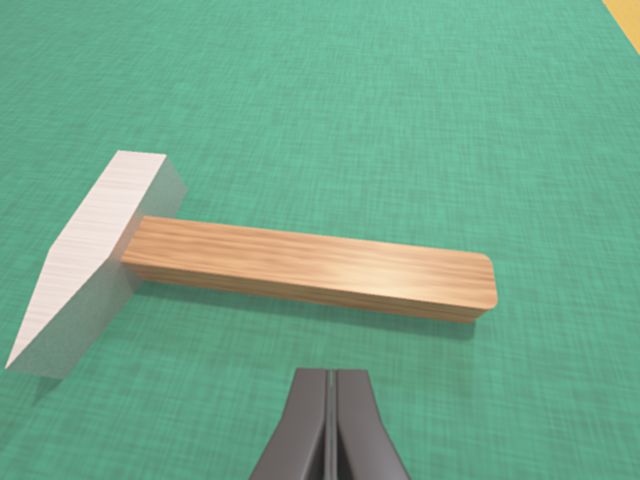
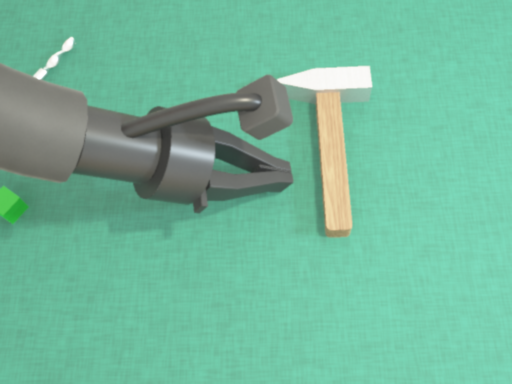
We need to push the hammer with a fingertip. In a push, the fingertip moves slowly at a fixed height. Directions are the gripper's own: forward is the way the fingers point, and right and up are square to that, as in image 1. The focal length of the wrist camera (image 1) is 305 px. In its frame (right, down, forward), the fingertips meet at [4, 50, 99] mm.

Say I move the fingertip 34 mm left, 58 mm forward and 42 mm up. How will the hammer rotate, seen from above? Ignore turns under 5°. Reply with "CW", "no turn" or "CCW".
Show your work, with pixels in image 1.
The push goes from [331, 394] to [258, 214].
In image 1, it goes mostly up.
The center of mass is at [133, 238]. Projected to the push's height, it's at [128, 232].
The push's line passes right of the center of mass.
Pushing up, right of the center of mass, turns it counterclockwise.
Answer: CCW
